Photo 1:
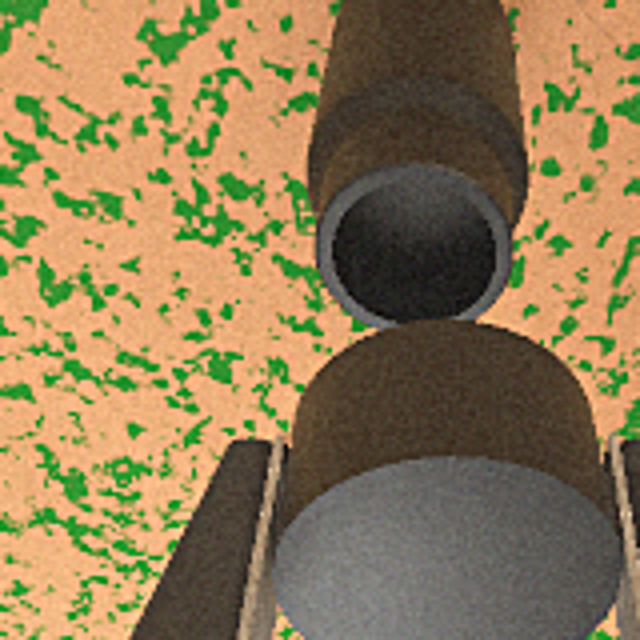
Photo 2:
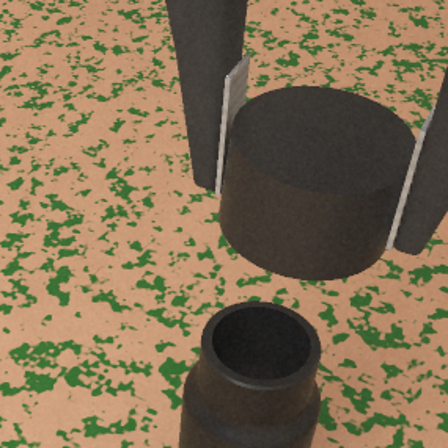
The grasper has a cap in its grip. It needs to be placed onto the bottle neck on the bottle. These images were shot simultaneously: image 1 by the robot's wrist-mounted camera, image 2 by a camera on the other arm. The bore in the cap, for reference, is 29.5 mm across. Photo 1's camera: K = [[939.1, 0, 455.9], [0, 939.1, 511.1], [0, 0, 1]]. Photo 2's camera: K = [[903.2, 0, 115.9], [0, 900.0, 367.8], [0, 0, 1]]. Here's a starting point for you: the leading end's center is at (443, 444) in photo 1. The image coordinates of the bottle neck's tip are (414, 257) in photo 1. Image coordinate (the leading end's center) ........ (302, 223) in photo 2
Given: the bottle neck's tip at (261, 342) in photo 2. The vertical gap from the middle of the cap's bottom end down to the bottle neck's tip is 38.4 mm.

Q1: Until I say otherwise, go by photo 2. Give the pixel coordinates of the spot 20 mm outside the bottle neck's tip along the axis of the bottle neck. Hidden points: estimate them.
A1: (271, 281)
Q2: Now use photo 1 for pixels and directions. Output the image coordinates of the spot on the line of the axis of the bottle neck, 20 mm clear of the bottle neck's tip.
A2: (410, 345)
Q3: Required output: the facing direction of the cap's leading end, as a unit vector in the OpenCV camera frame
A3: [-0.03, -0.71, 0.70]
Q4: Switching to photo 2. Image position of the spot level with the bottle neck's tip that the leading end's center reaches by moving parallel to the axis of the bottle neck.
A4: (277, 348)
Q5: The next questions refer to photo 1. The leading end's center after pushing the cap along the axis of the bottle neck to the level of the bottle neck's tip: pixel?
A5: (444, 258)
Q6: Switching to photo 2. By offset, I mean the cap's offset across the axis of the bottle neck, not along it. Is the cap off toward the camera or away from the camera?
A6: toward the camera
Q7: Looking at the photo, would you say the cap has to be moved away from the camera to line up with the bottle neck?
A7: Yes
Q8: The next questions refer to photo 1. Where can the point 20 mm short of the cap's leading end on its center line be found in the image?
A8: (448, 578)
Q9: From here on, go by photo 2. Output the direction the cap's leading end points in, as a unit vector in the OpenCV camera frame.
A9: [-0.03, 0.66, 0.75]
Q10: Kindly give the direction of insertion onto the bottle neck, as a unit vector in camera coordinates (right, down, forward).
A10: [0.01, 0.64, 0.77]
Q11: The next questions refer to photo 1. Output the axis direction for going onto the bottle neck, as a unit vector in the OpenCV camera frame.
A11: [-0.01, -0.74, 0.68]
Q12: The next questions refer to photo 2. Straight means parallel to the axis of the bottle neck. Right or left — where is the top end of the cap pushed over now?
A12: It is pushed over to the right.
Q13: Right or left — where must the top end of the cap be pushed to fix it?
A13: It must be pushed to the left.
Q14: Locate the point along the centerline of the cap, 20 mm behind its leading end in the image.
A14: (323, 140)
